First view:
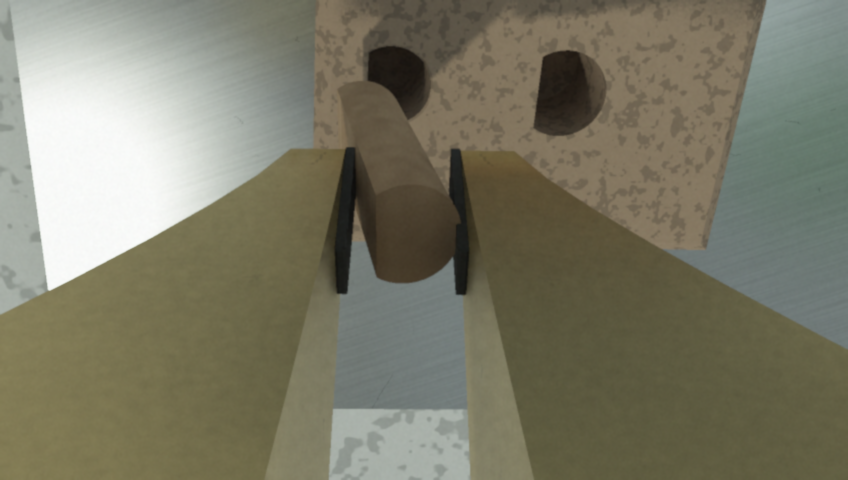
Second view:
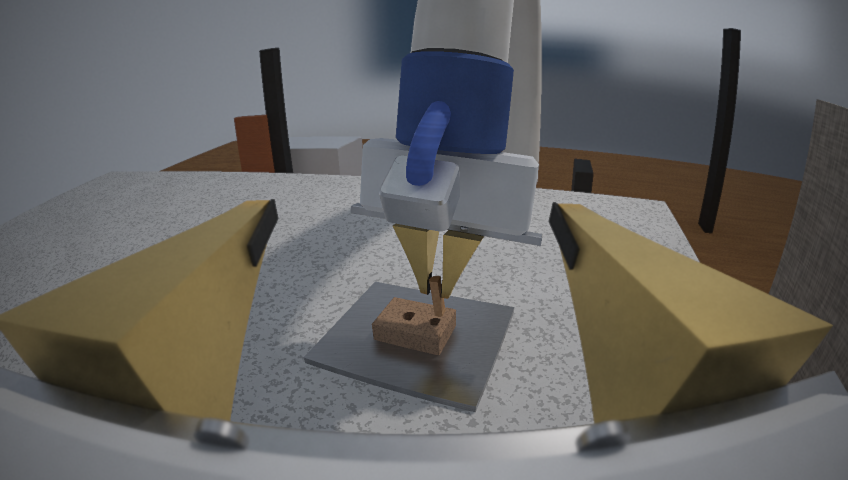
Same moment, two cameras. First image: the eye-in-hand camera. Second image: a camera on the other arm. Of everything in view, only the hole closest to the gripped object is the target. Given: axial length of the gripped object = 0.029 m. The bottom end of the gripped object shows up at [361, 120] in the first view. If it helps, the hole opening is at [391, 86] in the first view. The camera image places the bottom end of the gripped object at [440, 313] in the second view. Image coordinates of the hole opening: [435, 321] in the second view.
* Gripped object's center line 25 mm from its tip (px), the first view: [399, 215]
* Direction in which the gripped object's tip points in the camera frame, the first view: [-0.20, -0.44, 0.88]
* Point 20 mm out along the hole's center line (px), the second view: [434, 298]
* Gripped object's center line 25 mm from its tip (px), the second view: [436, 283]
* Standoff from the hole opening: 7.1 mm
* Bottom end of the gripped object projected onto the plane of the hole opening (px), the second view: [440, 321]
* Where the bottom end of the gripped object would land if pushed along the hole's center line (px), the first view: [359, 100]
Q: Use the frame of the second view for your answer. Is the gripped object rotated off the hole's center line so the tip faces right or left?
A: Right
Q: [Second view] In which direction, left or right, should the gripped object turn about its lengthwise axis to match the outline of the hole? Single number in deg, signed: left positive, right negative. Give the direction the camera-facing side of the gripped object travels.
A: 3.0
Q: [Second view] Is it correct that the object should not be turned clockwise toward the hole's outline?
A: No
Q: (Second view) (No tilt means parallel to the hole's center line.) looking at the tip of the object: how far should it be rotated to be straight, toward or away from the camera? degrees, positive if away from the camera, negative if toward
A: +1.7°
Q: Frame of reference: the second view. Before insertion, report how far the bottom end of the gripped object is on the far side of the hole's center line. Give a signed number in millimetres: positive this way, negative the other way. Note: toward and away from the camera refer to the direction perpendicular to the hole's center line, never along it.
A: 0.5
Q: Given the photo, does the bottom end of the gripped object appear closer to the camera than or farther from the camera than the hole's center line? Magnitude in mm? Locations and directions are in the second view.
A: Farther, 0.5 mm
